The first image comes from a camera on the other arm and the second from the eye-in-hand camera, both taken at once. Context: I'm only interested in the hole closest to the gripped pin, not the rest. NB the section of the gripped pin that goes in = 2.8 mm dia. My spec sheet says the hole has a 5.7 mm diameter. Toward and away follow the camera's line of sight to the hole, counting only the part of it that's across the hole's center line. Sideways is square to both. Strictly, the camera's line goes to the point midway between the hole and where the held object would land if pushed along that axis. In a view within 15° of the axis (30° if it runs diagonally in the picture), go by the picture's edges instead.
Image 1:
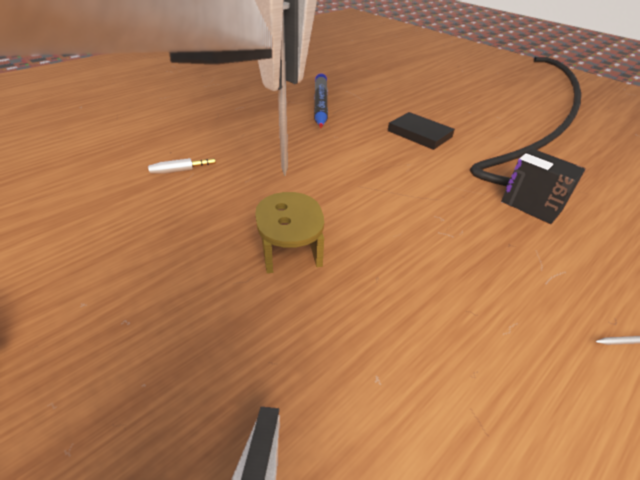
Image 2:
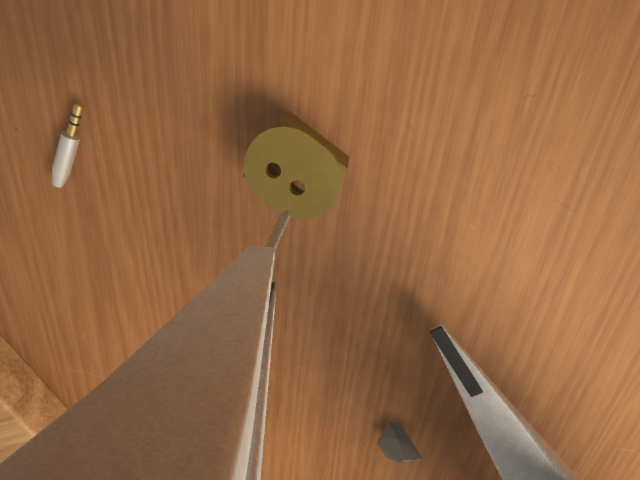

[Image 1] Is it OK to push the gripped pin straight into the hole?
Yes. It's lined up and straight, so slide it straight in.
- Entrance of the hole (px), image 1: [284, 221]
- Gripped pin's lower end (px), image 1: [284, 175]
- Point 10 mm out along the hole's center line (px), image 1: [284, 202]
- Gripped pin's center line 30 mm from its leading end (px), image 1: [282, 102]
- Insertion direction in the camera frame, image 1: [-0.03, 0.74, 0.67]
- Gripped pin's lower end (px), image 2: [287, 210]
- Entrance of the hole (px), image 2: [297, 187]
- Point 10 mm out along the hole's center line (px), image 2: [292, 197]
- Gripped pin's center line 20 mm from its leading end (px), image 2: [274, 238]
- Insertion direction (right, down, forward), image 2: [0.10, -0.43, 0.90]
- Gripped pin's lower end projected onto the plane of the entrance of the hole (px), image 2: [298, 186]
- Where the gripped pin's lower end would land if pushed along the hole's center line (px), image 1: [286, 221]
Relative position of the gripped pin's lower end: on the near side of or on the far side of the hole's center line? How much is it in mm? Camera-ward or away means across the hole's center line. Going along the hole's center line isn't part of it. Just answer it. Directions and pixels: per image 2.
Near side, 1 mm
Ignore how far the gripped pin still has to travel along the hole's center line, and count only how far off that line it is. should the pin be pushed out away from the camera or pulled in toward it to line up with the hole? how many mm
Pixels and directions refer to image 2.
pushed out away from the camera, 1 mm
